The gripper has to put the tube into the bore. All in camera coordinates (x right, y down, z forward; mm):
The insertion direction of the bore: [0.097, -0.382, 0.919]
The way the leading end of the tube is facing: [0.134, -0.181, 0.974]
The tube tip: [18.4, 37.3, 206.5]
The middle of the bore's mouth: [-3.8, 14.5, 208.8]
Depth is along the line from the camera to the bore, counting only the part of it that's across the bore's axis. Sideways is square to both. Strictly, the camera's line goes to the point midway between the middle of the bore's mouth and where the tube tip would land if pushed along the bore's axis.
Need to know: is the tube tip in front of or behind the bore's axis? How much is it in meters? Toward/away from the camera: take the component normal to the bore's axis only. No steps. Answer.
0.0179 m behind
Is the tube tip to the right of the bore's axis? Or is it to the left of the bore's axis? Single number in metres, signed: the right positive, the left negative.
0.0250
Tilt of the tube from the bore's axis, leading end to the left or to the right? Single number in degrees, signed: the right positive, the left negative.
3
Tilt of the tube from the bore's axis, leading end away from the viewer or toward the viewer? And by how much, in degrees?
12 degrees away
